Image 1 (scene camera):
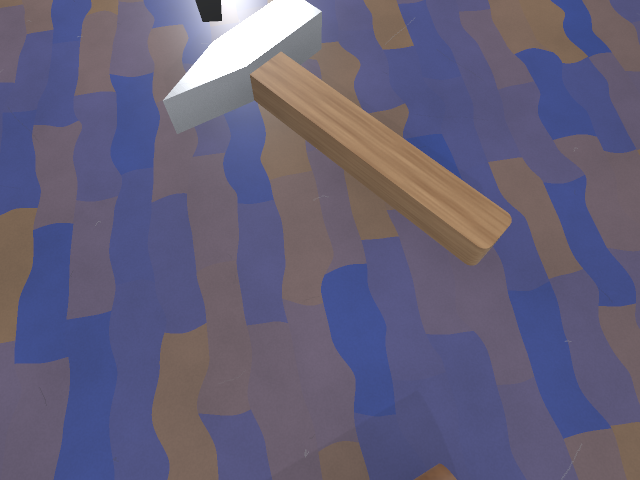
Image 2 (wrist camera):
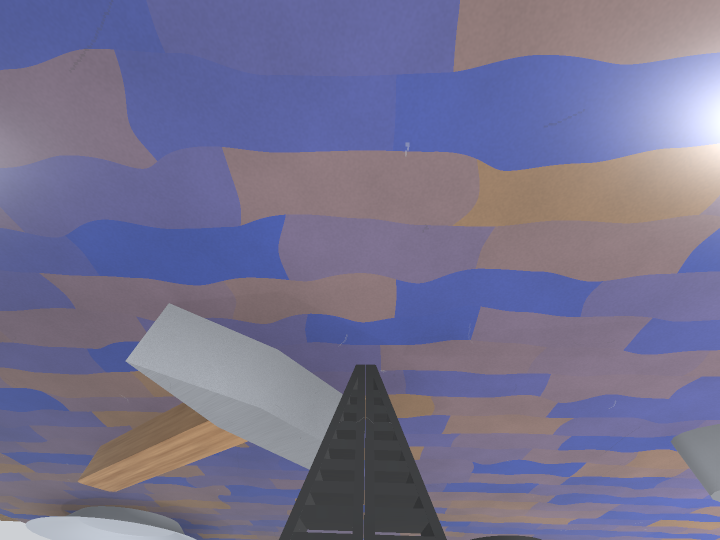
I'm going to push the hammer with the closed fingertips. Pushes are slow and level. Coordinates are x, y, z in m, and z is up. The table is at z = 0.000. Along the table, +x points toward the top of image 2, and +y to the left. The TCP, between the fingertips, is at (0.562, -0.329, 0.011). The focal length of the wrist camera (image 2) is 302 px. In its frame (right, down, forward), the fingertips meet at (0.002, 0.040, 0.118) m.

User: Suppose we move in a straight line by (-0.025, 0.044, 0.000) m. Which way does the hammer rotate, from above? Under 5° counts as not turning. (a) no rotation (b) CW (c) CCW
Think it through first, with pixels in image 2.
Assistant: The push goes from (365, 372) to (266, 402).
In image 2, it goes mostly left.
The center of mass is at (266, 407).
The push's line passes through the center of mass.
Pushing left, through the center of mass, slides it with almost no turn.
Answer: a
